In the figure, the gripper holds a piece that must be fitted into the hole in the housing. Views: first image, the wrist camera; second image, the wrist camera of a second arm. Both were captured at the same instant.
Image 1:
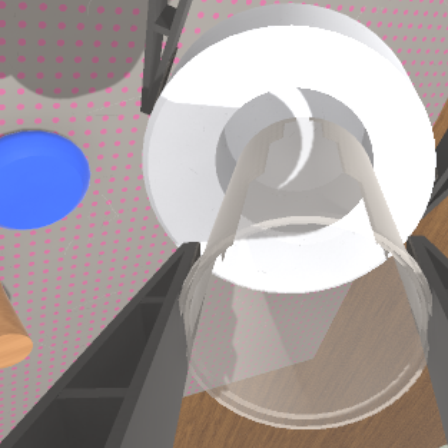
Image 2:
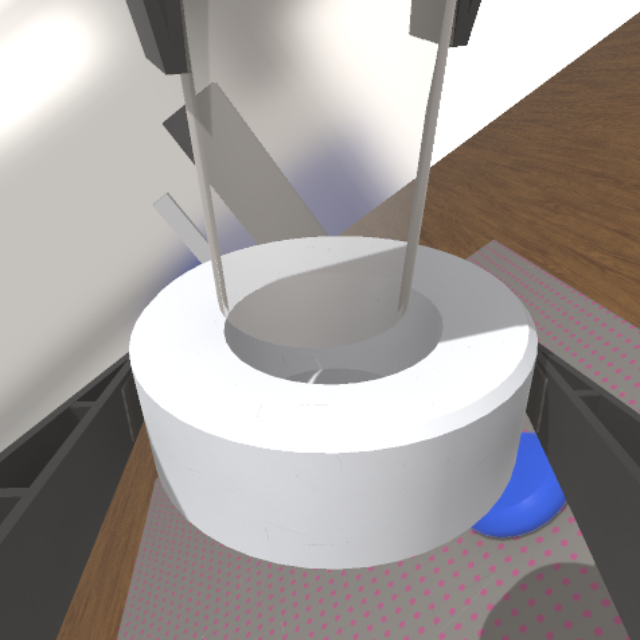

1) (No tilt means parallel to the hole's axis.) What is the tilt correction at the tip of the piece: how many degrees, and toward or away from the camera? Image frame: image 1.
3.4° toward the camera
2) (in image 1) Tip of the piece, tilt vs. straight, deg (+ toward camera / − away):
-3.4°
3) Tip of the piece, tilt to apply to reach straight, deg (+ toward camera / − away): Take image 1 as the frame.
3.4°
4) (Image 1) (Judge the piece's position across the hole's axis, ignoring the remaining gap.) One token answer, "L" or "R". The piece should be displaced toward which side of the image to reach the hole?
L
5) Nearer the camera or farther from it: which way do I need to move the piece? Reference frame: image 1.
Nearer the camera.
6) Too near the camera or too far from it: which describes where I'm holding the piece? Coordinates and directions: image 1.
Too far from it.
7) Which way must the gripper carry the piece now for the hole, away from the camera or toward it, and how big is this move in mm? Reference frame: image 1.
Toward the camera, 3.9 mm.
